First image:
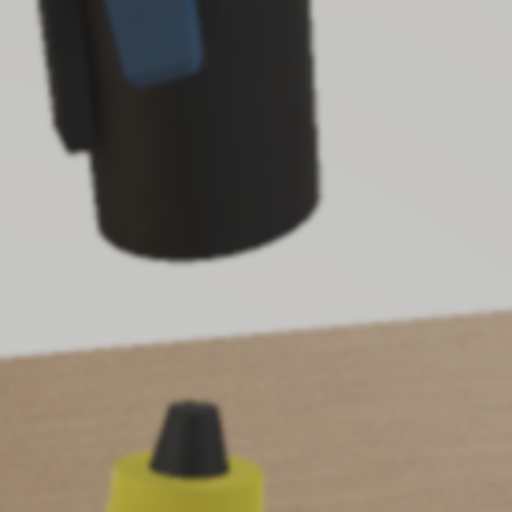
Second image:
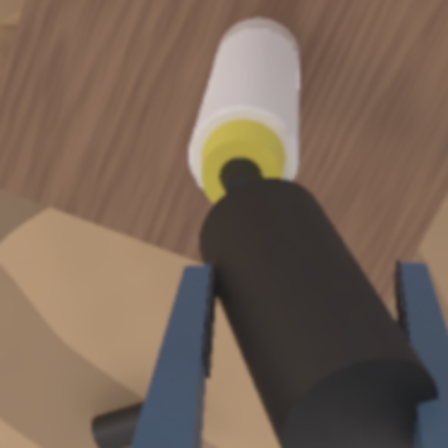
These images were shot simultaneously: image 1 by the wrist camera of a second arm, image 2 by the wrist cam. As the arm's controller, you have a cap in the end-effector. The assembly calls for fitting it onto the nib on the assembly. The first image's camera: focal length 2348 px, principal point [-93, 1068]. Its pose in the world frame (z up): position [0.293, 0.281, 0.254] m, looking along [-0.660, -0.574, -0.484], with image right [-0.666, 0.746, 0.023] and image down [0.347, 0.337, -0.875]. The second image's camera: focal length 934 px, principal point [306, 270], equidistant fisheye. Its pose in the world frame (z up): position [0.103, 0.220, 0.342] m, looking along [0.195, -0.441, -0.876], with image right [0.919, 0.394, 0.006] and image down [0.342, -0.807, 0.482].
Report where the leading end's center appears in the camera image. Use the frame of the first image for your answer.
[208, 210]

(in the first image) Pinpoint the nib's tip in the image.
[194, 406]

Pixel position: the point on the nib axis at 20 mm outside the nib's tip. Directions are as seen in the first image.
[213, 166]

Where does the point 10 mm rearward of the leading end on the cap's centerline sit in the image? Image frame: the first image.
[198, 91]

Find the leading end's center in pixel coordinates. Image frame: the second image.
[261, 233]

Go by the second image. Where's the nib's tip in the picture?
[238, 190]

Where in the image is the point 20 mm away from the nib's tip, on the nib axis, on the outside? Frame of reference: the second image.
[230, 247]

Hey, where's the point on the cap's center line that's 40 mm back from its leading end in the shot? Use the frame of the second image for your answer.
[359, 418]

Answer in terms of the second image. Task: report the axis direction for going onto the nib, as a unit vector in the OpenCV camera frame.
[-0.01, -0.48, 0.88]

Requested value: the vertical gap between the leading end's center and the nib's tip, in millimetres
17 mm

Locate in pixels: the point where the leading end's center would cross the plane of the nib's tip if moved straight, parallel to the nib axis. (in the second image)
[265, 186]

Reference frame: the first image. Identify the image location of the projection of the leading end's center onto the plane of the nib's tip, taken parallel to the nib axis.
[191, 418]

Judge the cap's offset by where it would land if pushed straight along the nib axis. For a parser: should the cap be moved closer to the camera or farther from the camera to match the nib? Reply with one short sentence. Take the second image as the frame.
It should be moved farther from the camera.

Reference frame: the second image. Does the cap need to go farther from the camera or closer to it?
Farther from the camera, by 1 mm.

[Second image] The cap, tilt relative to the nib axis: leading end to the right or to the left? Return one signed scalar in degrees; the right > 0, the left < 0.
-18

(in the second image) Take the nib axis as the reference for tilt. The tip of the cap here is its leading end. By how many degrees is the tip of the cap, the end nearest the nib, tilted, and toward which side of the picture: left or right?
18° to the left

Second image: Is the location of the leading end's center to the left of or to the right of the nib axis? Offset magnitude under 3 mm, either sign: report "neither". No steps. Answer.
right

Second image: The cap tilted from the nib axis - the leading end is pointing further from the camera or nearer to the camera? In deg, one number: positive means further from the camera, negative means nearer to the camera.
-4

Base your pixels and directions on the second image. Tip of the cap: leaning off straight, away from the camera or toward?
Toward
